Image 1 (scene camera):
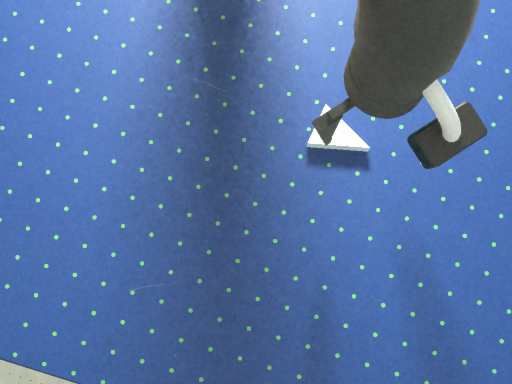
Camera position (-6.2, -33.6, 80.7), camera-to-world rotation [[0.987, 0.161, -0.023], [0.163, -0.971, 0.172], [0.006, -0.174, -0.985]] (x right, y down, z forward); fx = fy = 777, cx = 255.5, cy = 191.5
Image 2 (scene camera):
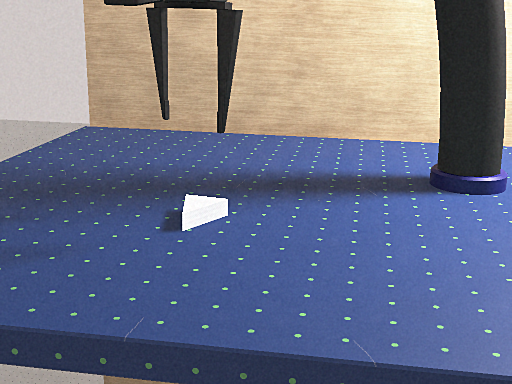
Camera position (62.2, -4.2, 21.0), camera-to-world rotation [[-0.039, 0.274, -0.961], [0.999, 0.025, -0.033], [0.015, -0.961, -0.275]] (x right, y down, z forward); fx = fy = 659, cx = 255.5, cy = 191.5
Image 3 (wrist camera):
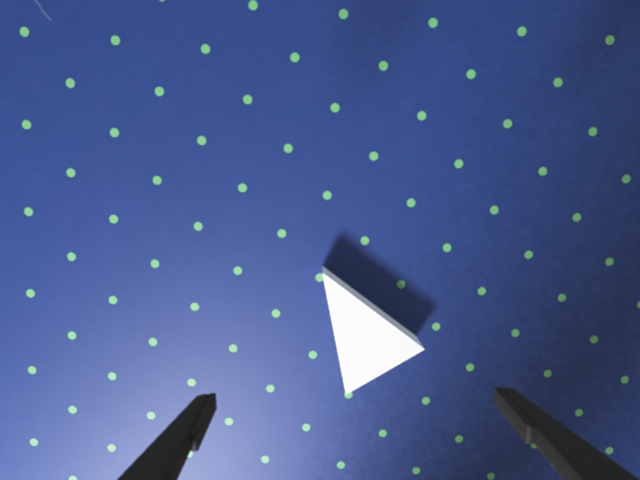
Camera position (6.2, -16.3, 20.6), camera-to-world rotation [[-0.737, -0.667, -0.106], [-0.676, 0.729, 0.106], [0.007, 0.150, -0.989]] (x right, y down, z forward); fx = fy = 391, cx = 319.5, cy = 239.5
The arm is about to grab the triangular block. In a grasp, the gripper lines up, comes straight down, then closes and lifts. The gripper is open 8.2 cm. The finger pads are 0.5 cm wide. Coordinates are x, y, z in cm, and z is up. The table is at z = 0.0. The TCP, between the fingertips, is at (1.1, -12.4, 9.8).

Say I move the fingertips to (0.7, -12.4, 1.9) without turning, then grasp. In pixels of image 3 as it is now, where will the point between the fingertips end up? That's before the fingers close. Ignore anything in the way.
(346, 314)

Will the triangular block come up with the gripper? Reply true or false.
false

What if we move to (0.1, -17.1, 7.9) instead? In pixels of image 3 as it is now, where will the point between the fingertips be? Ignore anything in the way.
(467, 288)

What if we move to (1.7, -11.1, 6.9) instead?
(313, 369)

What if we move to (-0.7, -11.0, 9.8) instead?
(367, 467)

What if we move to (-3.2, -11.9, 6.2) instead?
(415, 423)

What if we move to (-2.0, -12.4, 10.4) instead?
(434, 473)

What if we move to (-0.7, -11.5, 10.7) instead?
(384, 475)

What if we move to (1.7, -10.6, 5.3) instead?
(305, 359)

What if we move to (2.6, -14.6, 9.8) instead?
(371, 313)
